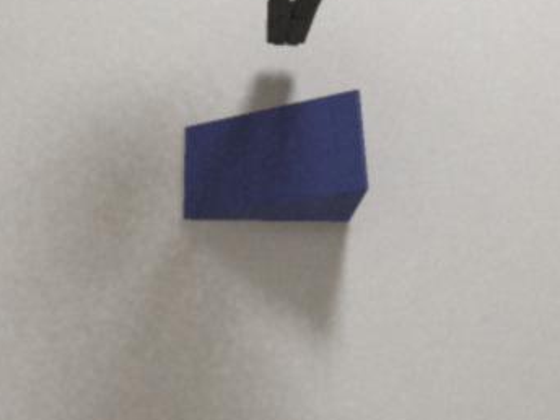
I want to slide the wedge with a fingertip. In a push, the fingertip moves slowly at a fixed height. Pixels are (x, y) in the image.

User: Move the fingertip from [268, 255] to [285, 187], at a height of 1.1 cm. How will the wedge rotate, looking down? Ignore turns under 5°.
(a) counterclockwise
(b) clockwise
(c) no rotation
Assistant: c
